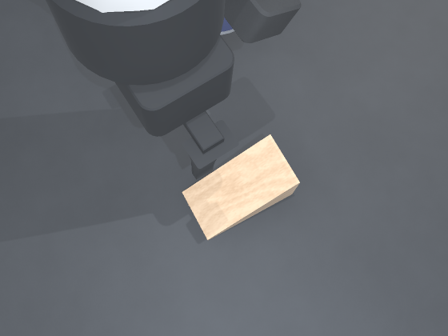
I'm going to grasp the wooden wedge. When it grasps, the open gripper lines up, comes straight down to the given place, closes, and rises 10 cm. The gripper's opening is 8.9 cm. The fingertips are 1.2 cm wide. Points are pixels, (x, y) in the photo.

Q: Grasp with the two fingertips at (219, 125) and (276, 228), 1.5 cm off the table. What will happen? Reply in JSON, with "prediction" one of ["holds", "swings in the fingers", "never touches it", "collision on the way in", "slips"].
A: {"prediction": "holds"}
